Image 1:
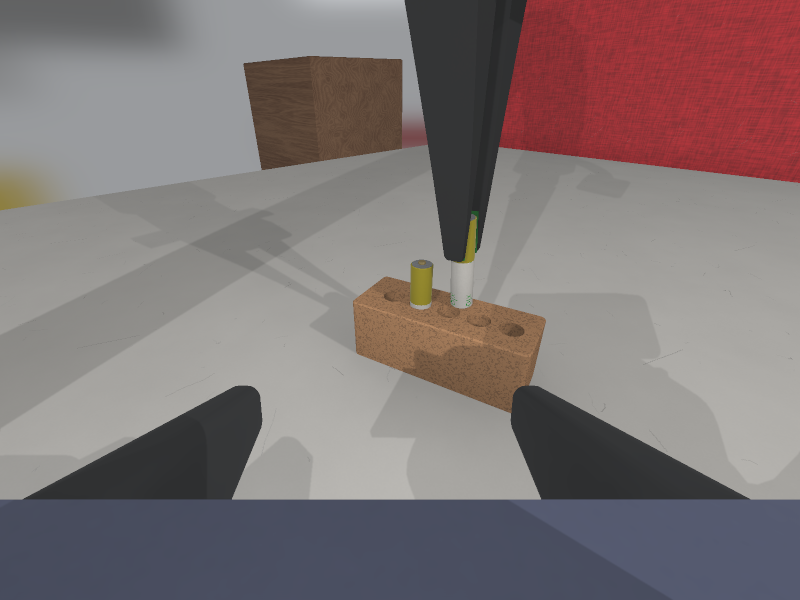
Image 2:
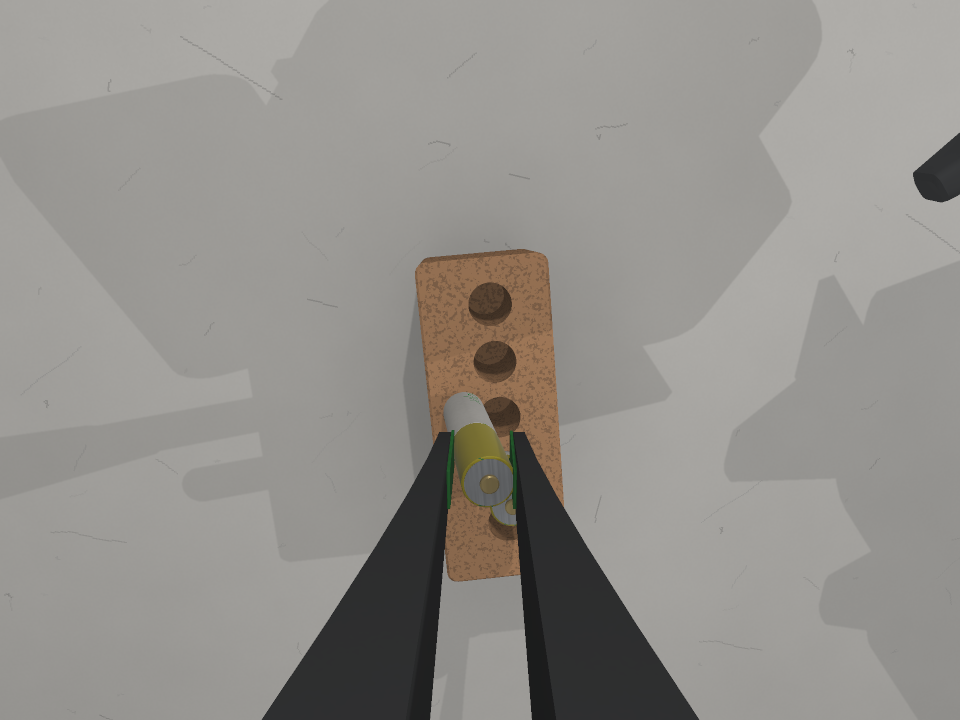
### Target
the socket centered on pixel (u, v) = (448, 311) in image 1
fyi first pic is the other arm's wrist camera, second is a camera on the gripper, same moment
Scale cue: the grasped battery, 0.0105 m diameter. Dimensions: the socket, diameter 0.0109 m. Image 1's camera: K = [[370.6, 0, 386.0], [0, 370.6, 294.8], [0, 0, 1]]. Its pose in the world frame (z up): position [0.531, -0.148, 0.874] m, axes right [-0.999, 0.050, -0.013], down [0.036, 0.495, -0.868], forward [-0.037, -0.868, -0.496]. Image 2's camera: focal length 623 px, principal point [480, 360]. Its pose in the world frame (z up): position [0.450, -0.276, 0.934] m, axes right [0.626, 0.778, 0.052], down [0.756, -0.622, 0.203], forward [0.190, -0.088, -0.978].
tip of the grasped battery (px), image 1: [461, 303]
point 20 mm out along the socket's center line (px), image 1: [451, 273]
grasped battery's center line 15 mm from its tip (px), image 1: [462, 276]
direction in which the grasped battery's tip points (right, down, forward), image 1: [0.08, 0.84, 0.54]
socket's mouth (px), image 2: [499, 417]
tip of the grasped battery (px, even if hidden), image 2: [463, 411]
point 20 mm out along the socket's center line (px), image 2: [507, 443]
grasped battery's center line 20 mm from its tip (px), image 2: [473, 438]
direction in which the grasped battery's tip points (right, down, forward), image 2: [-0.13, -0.23, 0.96]
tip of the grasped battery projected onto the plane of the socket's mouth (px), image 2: [463, 410]
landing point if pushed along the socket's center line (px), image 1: [461, 304]
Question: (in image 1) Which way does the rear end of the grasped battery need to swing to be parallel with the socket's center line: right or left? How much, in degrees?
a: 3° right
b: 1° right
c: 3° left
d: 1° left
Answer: a
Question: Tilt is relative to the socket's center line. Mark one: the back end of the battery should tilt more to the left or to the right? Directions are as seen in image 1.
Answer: right
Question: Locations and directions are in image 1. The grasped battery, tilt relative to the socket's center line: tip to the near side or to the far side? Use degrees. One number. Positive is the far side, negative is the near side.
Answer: 4
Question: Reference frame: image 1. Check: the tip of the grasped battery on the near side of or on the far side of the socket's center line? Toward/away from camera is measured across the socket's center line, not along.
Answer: far side
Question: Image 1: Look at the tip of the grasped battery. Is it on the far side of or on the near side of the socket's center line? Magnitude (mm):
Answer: 7.7 mm to the far side
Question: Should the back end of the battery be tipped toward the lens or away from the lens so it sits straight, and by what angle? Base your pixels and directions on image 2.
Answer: Toward the lens, 2°
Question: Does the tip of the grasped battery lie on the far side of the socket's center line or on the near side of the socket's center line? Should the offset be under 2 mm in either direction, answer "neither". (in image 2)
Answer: near side
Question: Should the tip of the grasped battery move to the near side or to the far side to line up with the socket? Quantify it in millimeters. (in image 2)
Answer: 3.7 mm to the far side
